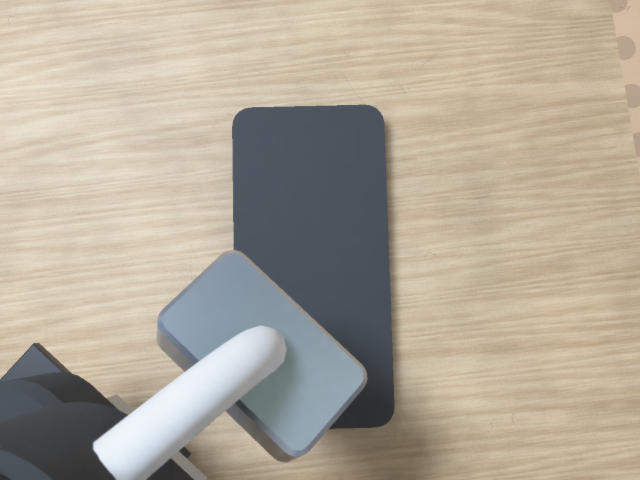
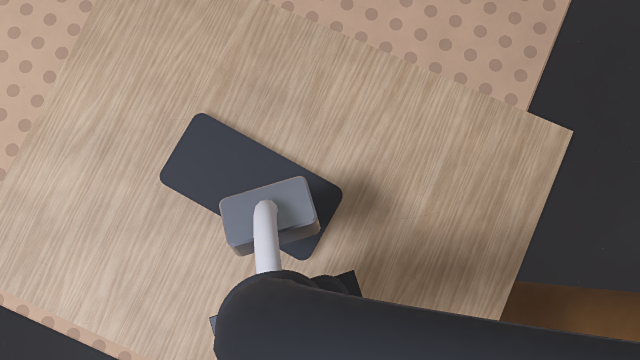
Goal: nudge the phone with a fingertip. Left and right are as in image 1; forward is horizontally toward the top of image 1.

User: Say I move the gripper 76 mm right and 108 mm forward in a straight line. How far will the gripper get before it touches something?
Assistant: About 33 mm
